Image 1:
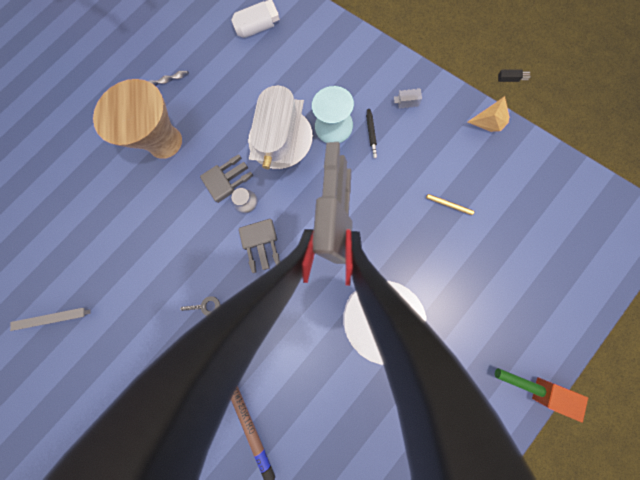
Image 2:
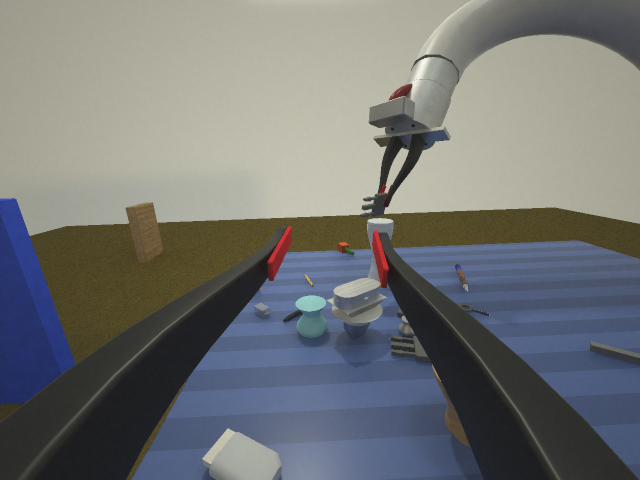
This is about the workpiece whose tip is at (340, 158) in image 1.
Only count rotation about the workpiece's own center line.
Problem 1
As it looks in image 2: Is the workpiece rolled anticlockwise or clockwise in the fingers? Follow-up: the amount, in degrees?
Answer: clockwise, 14 degrees
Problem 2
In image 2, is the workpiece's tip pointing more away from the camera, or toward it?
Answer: toward
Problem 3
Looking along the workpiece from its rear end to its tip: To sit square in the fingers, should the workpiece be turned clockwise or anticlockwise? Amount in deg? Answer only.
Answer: clockwise, 14 degrees
